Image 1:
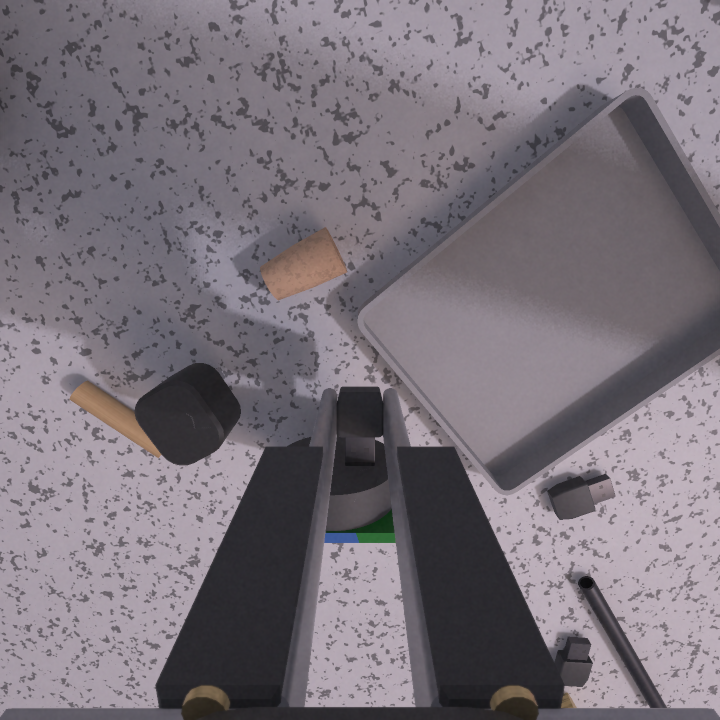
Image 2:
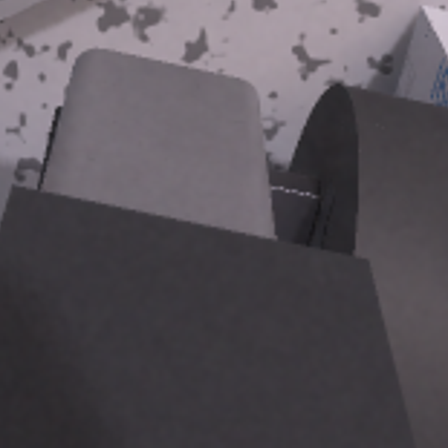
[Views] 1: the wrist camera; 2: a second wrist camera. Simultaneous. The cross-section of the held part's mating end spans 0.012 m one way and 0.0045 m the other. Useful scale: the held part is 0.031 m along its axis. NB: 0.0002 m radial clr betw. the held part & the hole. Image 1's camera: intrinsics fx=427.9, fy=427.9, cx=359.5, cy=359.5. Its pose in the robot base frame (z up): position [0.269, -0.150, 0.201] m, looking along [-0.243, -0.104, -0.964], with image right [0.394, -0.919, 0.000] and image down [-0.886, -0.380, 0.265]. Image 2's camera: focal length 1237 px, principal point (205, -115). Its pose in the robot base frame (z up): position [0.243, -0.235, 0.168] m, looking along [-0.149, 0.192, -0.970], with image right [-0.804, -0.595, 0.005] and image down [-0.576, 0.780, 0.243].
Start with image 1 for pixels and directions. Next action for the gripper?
It's lined up and straight, so guide it straight in.
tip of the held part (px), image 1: (360, 460)
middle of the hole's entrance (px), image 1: (360, 462)
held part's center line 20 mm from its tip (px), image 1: (359, 414)
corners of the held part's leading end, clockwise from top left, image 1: (345, 457), (374, 457), (374, 462), (345, 462)
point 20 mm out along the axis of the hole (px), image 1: (360, 417)
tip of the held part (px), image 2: (307, 233)
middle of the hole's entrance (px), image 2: (319, 235)
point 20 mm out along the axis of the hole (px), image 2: (146, 199)
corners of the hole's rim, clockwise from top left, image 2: (330, 177), (335, 198), (307, 294), (303, 271)
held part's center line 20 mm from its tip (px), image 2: (134, 197)
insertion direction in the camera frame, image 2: [0.97, 0.22, 0.06]
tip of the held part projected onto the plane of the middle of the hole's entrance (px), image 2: (319, 236)
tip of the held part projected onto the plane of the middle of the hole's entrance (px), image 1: (360, 463)
